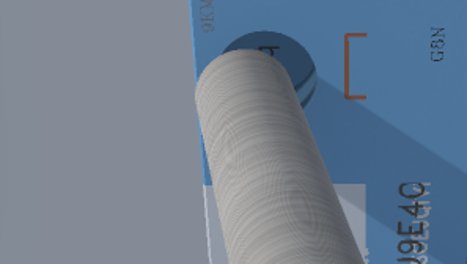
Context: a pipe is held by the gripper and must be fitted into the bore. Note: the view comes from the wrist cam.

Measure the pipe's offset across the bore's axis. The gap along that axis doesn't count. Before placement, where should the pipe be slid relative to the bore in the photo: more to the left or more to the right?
It should be slid more to the right.
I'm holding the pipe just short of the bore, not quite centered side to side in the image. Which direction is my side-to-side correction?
Rightward.
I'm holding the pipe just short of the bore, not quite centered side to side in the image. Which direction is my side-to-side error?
Leftward.
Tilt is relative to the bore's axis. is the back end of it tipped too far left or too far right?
right
